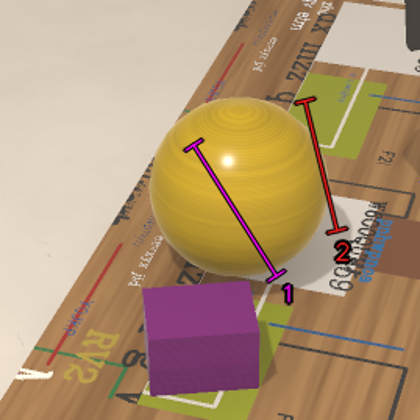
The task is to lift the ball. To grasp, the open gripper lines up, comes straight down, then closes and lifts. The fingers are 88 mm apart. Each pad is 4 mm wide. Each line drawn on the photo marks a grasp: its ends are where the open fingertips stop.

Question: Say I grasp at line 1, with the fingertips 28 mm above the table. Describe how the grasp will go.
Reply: It's held firmly, and lifts cleanly.
